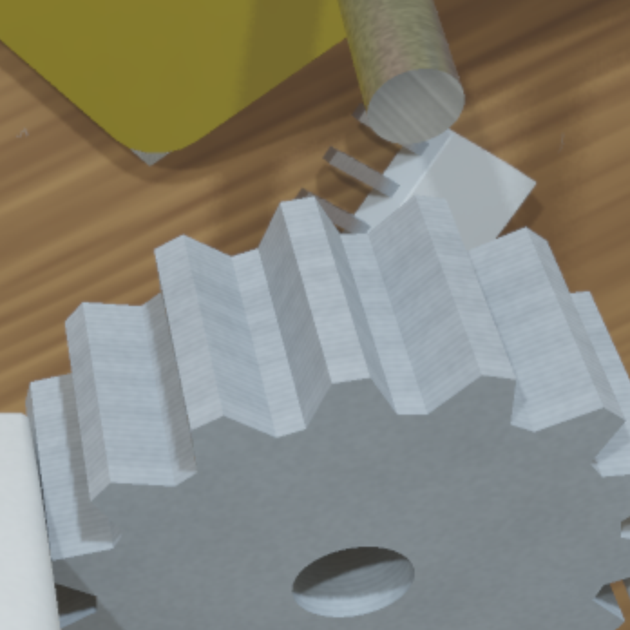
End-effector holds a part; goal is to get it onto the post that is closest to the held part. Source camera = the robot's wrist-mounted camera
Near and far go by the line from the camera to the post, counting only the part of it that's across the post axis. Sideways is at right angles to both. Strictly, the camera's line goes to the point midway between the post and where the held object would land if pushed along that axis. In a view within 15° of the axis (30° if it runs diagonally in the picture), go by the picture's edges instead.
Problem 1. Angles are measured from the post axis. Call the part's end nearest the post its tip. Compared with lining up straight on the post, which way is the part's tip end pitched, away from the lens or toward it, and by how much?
Toward the lens, 2°
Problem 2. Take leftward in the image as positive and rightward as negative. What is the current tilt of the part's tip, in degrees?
3°
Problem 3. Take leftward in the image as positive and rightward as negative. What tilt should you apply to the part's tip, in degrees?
-3°
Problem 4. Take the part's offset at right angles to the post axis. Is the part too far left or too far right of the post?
left
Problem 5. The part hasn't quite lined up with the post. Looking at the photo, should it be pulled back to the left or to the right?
It should be pulled back to the right.
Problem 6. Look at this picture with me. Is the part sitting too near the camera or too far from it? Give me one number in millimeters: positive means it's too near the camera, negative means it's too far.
-4.5 mm
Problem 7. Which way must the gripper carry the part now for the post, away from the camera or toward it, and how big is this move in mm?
Toward the camera, 4.5 mm.
